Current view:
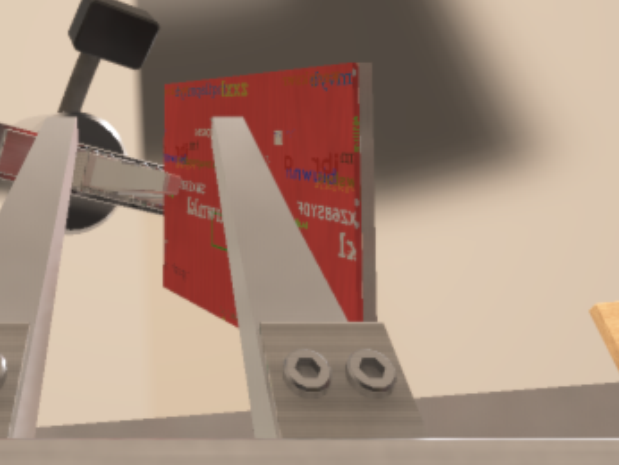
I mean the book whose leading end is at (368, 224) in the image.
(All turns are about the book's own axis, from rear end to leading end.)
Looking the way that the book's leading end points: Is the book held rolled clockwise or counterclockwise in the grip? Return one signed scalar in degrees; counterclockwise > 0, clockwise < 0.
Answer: -14
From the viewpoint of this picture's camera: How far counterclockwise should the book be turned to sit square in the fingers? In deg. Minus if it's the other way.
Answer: -14
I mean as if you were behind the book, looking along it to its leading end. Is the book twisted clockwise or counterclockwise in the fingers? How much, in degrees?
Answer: 14° clockwise
